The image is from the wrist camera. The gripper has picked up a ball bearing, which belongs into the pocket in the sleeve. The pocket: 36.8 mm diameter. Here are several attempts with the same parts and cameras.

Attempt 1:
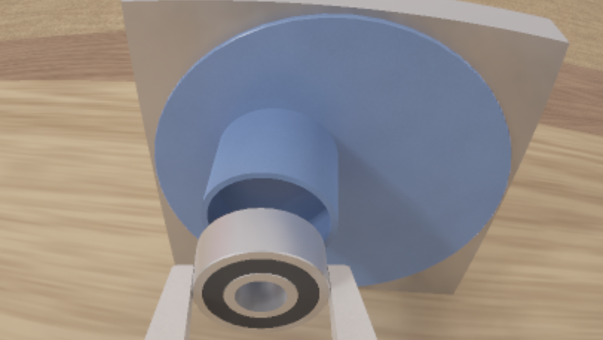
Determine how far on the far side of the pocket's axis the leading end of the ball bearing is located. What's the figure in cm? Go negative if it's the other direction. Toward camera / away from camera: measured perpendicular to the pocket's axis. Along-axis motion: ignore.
0.20
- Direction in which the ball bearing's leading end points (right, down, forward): [0.00, -0.69, 0.73]

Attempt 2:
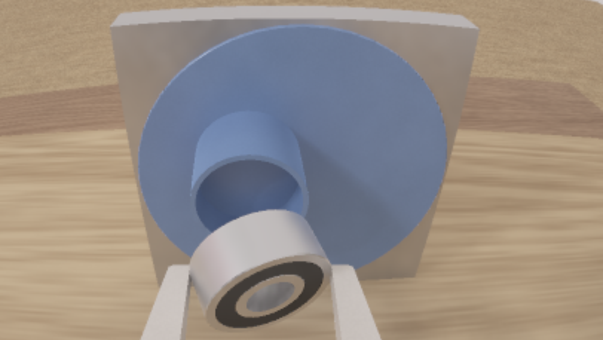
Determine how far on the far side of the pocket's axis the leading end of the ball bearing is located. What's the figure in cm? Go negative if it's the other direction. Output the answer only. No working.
-0.69
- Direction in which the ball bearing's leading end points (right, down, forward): [-0.36, -0.73, 0.59]

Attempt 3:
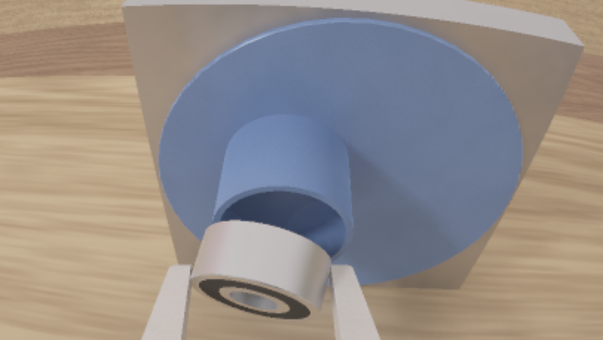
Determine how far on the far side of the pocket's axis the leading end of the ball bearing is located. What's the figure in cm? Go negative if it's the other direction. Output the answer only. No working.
0.02
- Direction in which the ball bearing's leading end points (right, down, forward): [0.25, -0.87, 0.42]

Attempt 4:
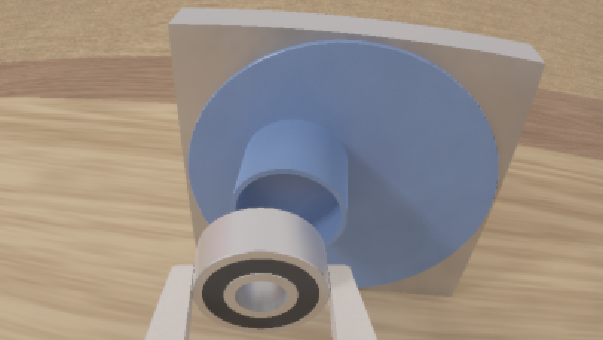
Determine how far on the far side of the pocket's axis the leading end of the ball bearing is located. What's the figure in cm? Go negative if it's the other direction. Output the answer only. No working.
-1.17
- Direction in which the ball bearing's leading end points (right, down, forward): [0.00, -0.69, 0.73]

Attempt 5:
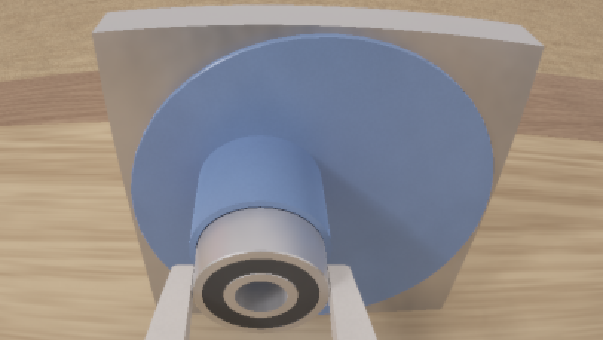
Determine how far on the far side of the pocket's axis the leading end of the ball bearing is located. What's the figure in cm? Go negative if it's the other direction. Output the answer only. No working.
0.01
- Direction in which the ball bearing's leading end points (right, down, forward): [0.00, -0.69, 0.73]

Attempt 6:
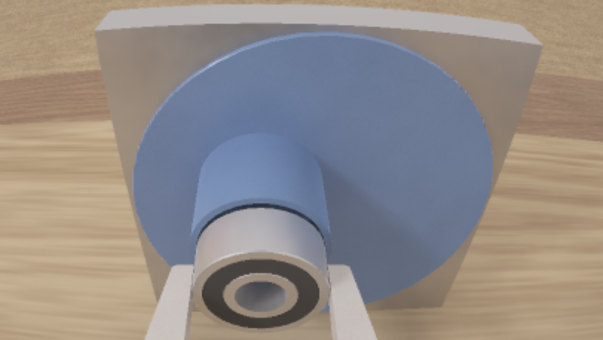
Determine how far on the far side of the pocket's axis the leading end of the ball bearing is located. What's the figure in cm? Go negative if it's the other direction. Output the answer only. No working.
0.00
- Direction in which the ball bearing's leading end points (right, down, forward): [0.00, -0.69, 0.73]

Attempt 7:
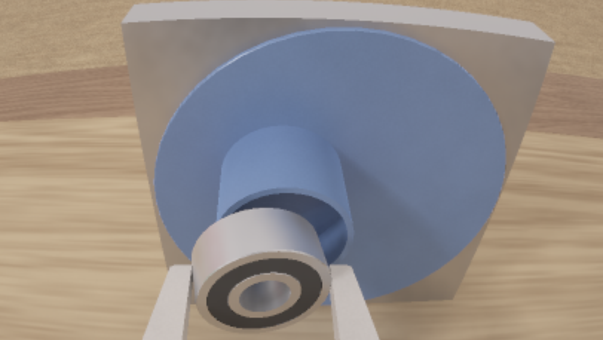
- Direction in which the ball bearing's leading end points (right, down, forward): [-0.17, -0.68, 0.71]

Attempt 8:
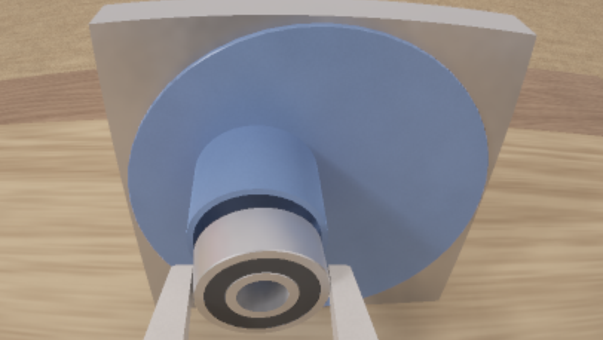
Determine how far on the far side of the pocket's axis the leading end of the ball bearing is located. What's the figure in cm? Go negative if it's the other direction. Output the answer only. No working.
0.21
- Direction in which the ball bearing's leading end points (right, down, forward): [-0.08, -0.68, 0.73]
